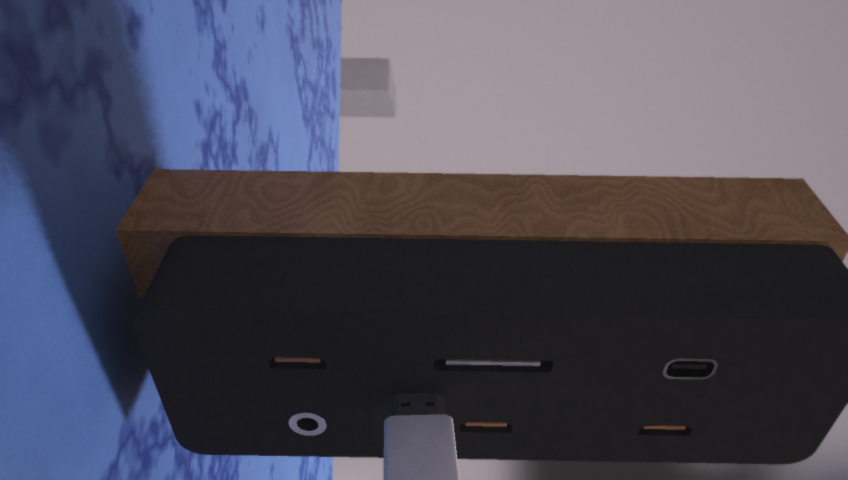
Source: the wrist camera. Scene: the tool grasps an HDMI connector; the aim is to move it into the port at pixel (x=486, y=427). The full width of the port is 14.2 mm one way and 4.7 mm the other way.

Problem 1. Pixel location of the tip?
(417, 399)
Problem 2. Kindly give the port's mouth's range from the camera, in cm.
18.5 cm
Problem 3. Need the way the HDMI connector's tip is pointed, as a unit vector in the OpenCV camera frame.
[-0.04, -0.49, 0.87]
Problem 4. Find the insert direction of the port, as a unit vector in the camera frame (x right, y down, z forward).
[0.01, -0.62, 0.78]
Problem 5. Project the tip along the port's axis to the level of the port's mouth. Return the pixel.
(417, 393)
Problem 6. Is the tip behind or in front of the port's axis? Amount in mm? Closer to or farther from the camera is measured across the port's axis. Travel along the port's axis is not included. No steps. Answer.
in front, 14.9 mm
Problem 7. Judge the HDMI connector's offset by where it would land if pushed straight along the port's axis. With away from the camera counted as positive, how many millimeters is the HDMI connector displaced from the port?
-14.9 mm
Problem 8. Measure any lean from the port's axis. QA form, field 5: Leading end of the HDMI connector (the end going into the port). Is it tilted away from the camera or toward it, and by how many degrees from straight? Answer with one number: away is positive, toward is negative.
9°
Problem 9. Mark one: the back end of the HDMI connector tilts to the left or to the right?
right
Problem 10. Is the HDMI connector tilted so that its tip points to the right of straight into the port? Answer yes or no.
no
